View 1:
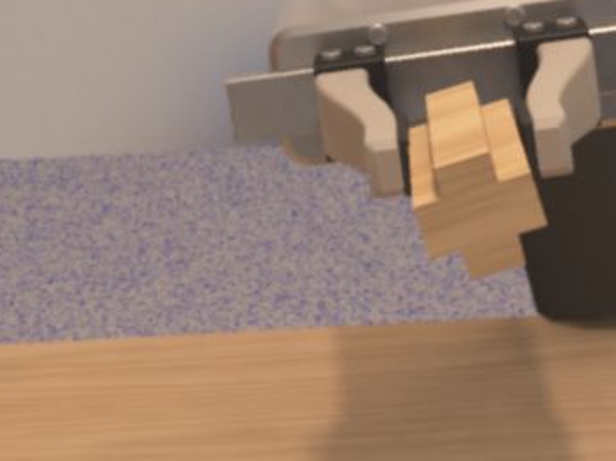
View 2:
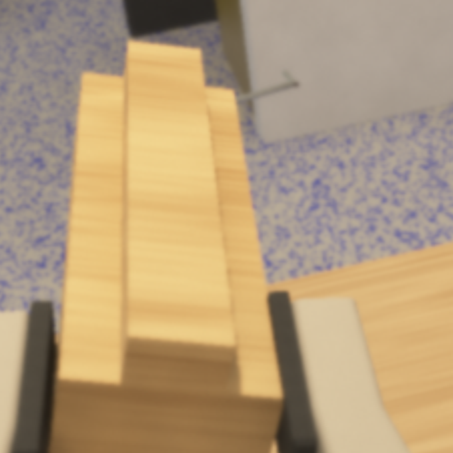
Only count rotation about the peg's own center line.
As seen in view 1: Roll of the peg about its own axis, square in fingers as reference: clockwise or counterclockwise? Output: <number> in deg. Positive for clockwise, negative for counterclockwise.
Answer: -10
